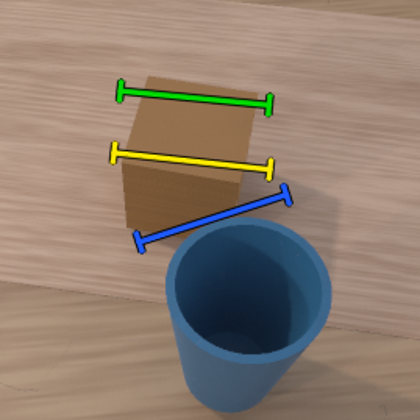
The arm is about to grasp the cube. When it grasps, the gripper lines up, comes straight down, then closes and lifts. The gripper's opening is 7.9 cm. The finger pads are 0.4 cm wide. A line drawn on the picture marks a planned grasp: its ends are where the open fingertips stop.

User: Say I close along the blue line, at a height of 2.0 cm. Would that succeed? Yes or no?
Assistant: No
